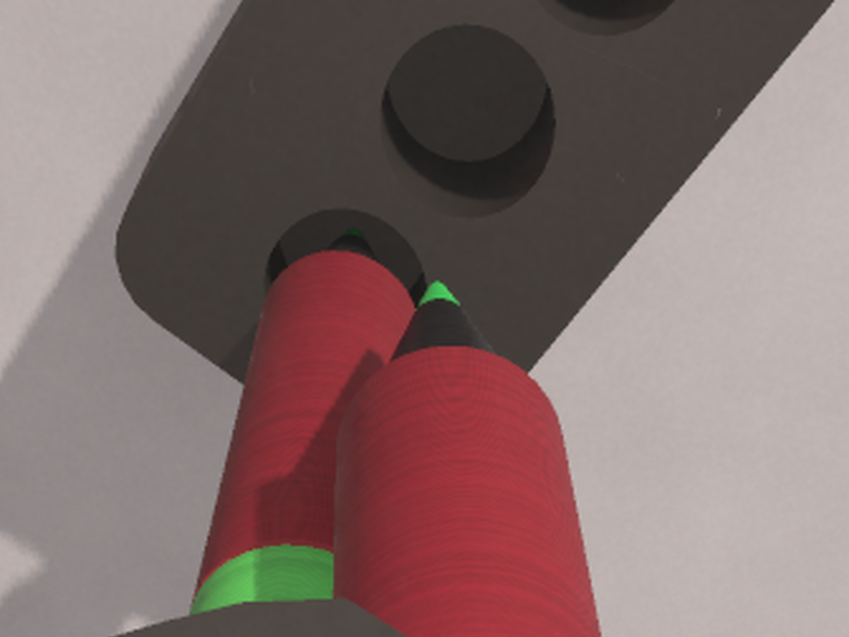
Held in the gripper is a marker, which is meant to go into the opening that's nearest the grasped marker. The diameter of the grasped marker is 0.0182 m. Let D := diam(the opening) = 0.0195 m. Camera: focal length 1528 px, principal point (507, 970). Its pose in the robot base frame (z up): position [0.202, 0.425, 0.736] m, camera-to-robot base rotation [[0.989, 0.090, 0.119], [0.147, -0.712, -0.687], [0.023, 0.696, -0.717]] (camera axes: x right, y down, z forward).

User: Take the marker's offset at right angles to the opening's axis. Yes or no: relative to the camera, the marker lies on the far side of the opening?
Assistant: Yes
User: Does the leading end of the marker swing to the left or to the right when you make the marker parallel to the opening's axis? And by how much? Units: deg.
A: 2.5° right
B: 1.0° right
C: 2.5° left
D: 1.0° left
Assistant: A
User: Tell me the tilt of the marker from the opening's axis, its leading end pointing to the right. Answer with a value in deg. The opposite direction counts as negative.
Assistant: -2.5
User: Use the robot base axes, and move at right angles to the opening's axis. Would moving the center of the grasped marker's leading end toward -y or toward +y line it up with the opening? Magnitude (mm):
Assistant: 3.9 mm +y
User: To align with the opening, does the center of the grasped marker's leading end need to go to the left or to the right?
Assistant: Right
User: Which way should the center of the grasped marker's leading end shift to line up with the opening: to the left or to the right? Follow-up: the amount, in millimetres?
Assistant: 3.0 mm right
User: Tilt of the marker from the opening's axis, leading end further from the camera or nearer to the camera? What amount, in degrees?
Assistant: 1.8° nearer
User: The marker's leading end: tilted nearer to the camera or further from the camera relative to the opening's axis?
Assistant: Nearer
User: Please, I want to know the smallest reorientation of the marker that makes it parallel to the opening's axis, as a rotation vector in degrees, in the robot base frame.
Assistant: [-2, -3, 0]
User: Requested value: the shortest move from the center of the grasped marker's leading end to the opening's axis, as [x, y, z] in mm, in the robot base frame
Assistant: [2.6, 3.9, 0.0]
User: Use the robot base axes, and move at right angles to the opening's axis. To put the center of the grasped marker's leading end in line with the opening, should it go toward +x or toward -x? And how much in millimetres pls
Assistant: 2.6 mm +x
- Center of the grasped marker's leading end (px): (437, 291)
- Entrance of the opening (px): (467, 125)
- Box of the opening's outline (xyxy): [380, 24, 555, 218]
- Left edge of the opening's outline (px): (380, 122)
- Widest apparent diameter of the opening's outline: 193 px
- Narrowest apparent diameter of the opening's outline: 174 px
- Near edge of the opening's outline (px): (469, 24)
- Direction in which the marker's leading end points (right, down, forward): [-0.07, -0.72, 0.69]
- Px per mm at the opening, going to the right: 9.0
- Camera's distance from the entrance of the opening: 19.4 cm
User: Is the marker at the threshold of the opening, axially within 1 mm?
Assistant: No
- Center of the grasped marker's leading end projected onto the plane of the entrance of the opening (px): (440, 159)
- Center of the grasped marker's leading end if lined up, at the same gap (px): (469, 253)
